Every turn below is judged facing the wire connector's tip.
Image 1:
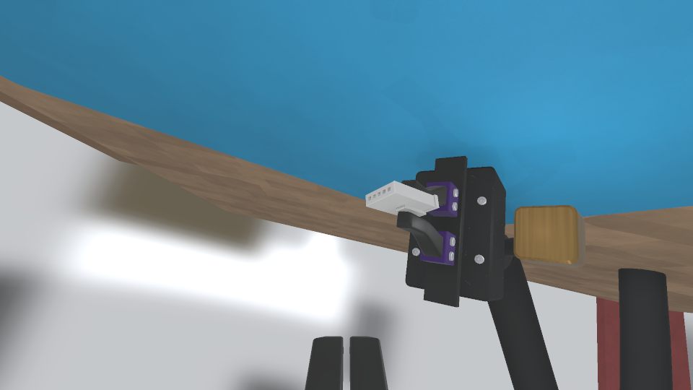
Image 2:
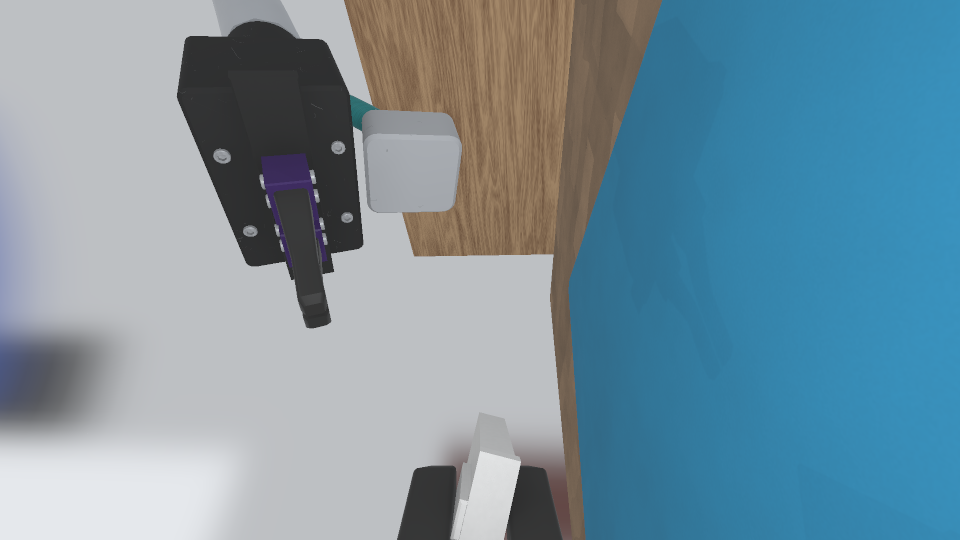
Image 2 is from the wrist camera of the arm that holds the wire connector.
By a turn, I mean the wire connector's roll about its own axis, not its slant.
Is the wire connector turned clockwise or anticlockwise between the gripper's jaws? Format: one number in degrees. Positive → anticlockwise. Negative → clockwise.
+14
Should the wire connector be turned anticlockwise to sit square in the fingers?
No
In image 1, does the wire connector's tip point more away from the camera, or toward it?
Toward
